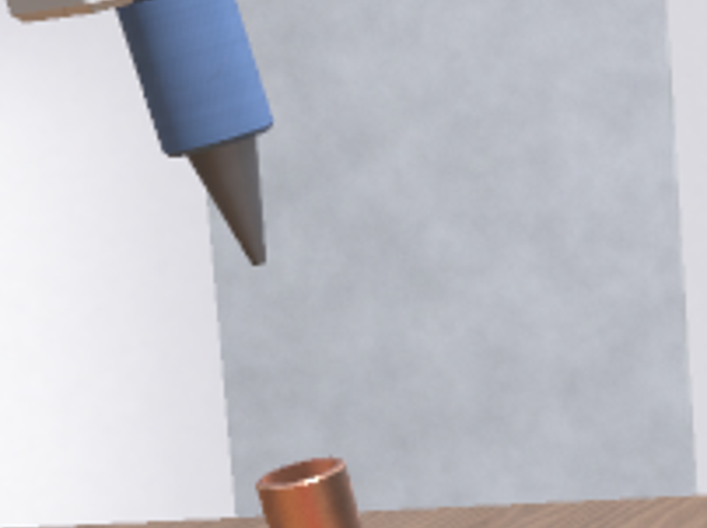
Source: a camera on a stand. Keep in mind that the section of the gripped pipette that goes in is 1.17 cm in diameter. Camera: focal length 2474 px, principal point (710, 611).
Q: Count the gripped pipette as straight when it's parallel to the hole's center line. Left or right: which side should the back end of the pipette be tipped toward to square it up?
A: Right
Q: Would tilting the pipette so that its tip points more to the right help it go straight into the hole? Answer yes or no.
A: no
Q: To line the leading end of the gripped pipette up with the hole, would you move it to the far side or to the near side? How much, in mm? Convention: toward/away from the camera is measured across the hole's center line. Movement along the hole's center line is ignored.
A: Can't tell exactly from this view: probably between 4.0 mm to the near side and 7.0 mm to the far side. I'd look again from closer, or from another side.
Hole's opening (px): (299, 471)
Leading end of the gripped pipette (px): (259, 264)
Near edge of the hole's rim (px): (302, 480)
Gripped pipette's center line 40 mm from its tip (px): (179, 15)
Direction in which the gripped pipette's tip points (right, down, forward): [0.26, 0.92, 0.30]
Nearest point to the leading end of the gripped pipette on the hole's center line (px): (242, 265)
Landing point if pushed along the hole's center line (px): (316, 471)
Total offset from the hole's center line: 3.9 mm
